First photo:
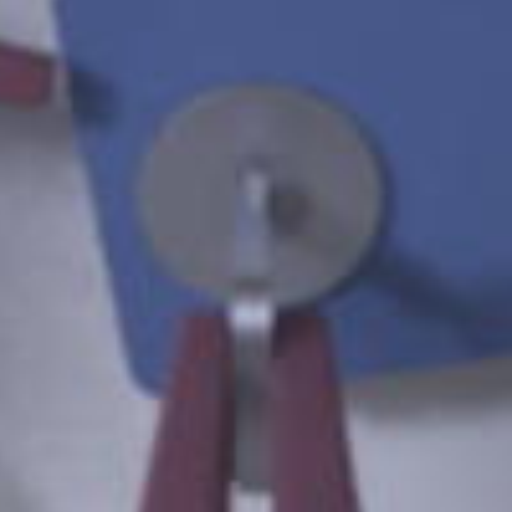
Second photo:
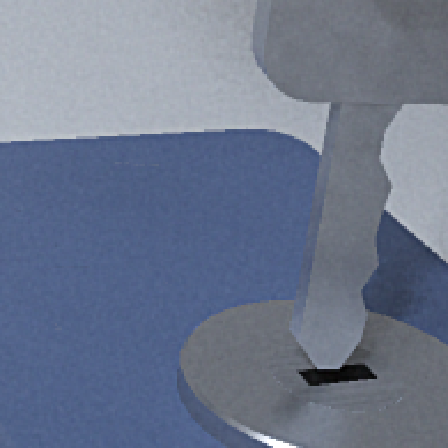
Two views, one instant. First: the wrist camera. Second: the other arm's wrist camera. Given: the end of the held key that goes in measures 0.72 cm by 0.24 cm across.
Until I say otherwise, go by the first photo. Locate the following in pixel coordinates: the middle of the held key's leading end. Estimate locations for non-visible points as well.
(256, 192)
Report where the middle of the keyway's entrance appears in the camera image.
(259, 201)
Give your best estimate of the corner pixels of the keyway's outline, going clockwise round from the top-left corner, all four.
(242, 174), (265, 171), (275, 227), (252, 230)
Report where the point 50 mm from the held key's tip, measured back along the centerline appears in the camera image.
(253, 400)
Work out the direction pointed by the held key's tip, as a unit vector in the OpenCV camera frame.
[-0.01, -0.25, 0.97]
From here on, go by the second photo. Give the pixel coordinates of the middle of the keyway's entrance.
(337, 374)
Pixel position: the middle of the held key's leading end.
(323, 362)
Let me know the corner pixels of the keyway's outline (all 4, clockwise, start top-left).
(296, 371), (363, 363), (378, 378), (310, 386)
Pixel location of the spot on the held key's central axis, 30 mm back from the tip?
(378, 71)
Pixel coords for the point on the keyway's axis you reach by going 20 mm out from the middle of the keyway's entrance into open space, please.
(373, 186)
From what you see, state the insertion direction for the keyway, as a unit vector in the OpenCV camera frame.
[-0.13, 0.93, 0.34]
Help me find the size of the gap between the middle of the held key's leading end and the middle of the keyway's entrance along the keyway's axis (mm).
1.5 mm
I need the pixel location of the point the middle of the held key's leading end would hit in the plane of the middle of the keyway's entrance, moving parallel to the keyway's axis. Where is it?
(321, 376)
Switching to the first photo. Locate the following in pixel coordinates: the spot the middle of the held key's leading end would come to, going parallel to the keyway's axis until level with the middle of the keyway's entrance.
(256, 188)
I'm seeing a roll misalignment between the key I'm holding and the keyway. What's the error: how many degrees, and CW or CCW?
8° CW
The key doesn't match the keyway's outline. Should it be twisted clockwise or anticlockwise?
anticlockwise
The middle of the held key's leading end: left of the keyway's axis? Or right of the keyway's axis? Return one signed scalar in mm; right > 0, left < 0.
-0.3
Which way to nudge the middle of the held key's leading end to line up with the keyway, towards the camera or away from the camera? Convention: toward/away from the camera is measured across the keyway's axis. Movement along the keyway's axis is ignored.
Away
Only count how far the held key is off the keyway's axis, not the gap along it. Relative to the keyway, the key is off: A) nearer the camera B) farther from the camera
A
